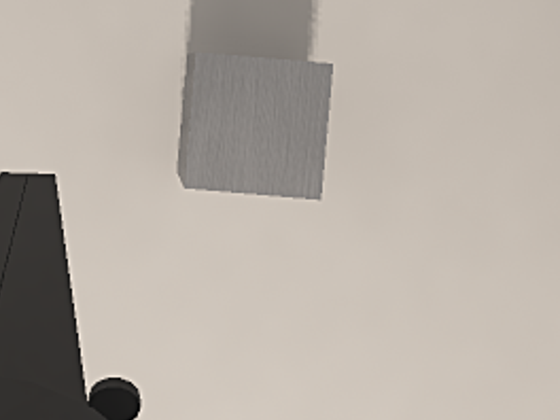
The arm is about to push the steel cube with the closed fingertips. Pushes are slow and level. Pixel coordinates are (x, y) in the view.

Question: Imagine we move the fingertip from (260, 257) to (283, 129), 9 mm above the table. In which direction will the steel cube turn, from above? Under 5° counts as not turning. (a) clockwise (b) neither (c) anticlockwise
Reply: c
